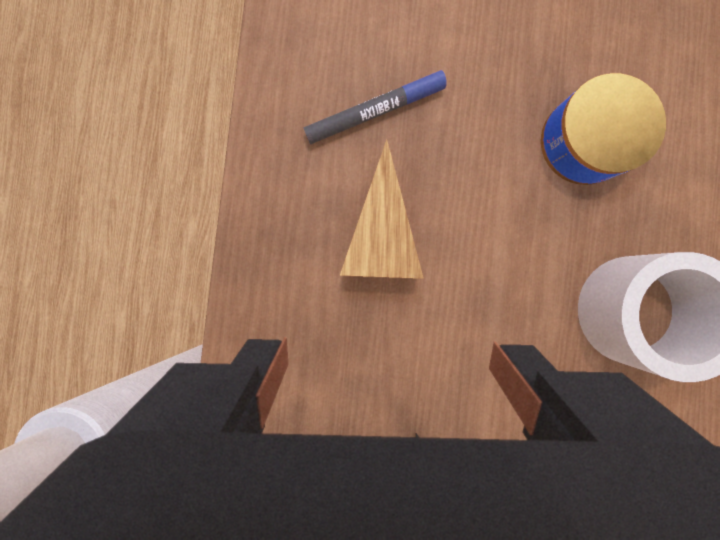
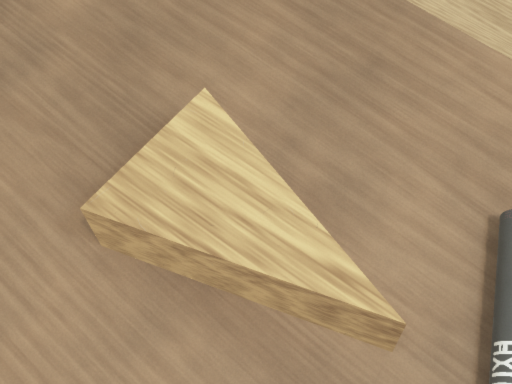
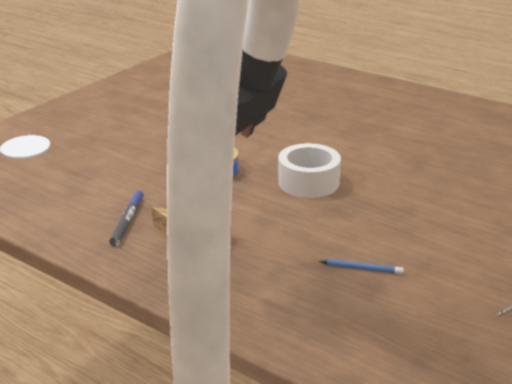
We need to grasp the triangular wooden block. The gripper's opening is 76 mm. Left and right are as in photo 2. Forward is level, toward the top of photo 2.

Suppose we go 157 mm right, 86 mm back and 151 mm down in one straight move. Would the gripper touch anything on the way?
No
